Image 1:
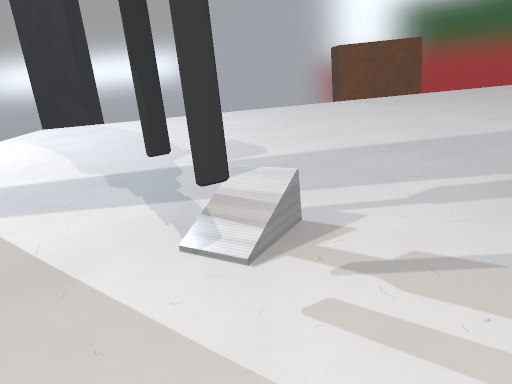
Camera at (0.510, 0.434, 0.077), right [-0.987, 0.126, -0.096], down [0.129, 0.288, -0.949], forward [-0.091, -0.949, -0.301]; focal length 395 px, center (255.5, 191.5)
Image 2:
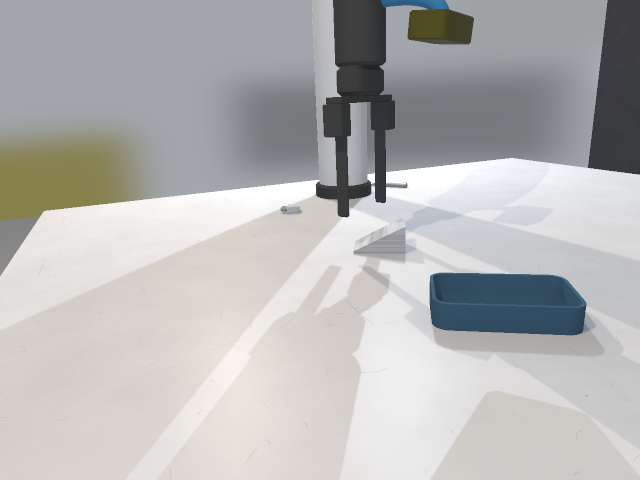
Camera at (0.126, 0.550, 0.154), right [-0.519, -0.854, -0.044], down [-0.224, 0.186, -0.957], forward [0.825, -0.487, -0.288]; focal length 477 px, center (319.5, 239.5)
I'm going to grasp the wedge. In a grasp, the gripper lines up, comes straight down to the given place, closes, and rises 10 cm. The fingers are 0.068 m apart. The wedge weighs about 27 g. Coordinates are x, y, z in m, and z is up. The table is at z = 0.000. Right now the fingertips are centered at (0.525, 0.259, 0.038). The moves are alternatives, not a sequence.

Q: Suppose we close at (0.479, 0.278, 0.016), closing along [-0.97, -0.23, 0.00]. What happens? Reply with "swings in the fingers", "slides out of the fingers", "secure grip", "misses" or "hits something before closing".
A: misses

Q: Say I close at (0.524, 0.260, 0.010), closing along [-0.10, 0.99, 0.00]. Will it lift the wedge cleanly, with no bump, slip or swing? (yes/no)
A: no
